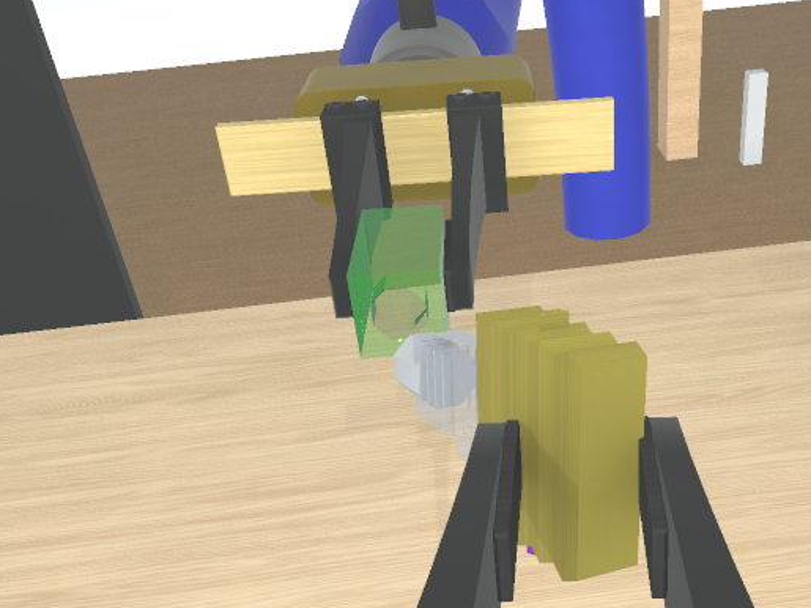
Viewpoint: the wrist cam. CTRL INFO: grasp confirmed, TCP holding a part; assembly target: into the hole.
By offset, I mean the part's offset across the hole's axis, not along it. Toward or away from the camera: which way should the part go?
Away from the camera
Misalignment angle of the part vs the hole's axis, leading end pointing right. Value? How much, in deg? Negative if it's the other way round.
-24
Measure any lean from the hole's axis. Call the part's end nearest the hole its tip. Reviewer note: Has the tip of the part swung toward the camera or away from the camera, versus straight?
The tip has swung 17° away from the camera.
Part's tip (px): [421, 362]
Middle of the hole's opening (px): [399, 315]
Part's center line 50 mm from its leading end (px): [545, 434]
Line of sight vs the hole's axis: 26°
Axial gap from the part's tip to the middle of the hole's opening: 27.7 mm
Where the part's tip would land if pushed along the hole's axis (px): [425, 302]
